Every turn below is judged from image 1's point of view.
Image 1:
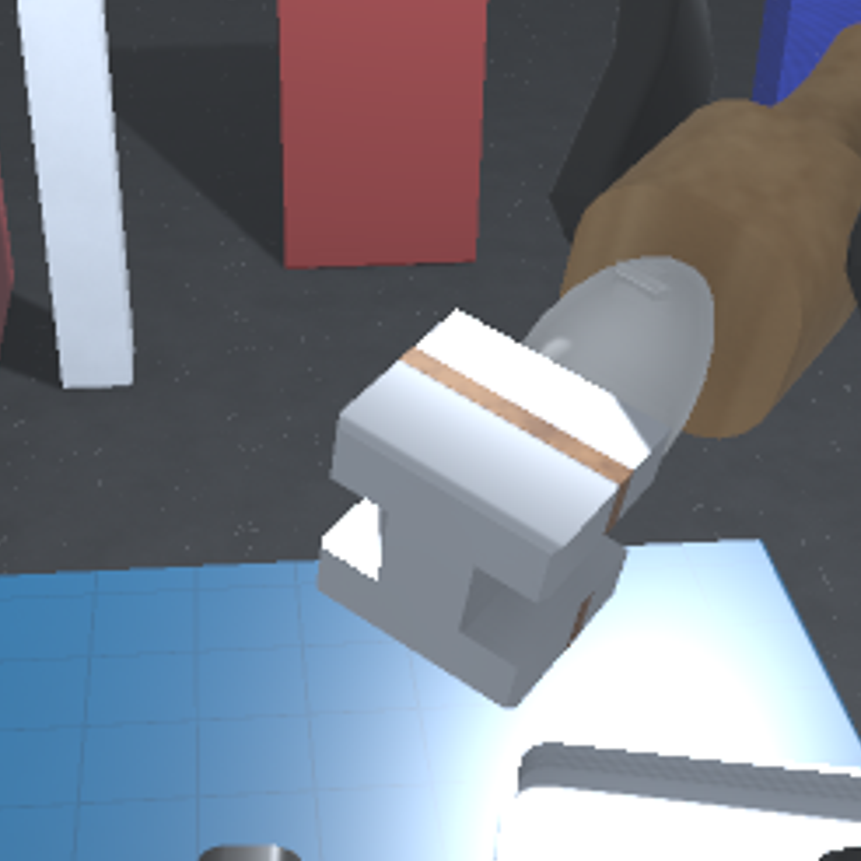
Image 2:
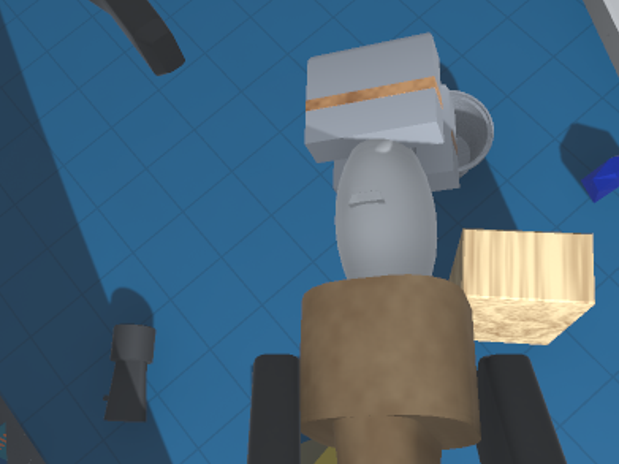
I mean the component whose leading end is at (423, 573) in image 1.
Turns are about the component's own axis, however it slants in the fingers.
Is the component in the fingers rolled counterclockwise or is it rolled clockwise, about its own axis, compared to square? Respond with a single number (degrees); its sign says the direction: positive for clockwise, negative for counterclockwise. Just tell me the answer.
20
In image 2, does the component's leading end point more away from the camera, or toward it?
Away
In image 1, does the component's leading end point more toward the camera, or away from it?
Toward
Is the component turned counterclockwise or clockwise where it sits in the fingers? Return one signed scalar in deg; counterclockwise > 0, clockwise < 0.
-20
